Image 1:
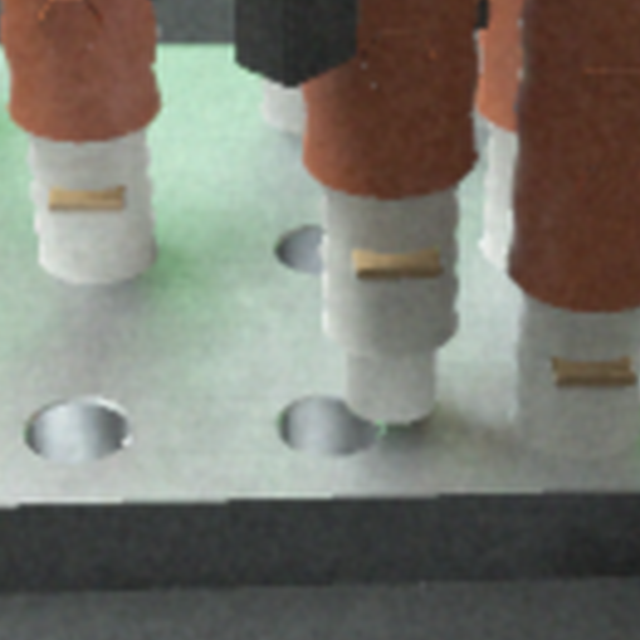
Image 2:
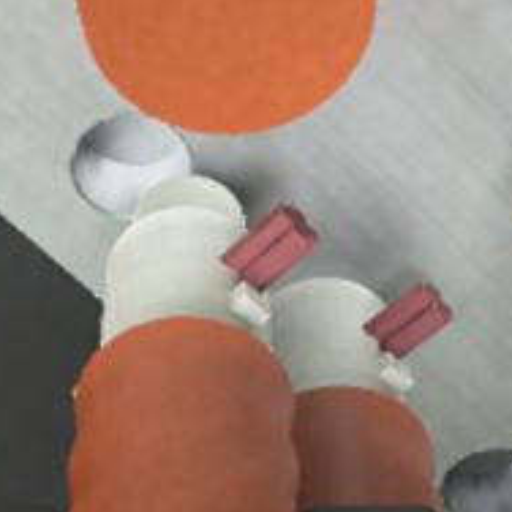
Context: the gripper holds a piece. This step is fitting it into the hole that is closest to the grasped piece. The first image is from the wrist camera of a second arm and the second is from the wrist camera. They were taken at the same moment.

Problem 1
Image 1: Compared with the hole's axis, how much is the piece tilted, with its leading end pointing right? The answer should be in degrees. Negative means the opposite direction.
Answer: 1
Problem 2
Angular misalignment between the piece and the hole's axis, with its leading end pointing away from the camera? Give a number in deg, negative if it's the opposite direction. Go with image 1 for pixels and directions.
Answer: 0
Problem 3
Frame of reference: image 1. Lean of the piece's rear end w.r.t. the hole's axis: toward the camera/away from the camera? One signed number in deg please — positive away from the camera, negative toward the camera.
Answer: 0
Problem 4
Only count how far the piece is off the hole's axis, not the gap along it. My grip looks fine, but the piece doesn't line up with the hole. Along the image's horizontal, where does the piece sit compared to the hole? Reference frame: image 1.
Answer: To the right of it.
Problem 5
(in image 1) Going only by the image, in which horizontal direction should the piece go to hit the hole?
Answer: Leftward
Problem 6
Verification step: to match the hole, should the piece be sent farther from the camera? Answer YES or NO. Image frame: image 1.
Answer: NO
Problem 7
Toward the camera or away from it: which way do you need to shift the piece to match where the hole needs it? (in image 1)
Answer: Toward
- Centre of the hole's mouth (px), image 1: (330, 424)
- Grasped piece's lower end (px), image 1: (391, 396)
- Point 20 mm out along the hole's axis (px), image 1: (329, 262)
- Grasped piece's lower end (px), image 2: (188, 221)
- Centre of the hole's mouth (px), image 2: (131, 167)
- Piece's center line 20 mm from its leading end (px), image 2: (186, 346)
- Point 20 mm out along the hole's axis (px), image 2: (125, 288)
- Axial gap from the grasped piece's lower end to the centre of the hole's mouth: 2.8 mm
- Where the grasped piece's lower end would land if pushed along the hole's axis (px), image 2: (187, 205)
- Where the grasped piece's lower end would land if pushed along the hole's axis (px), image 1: (391, 418)
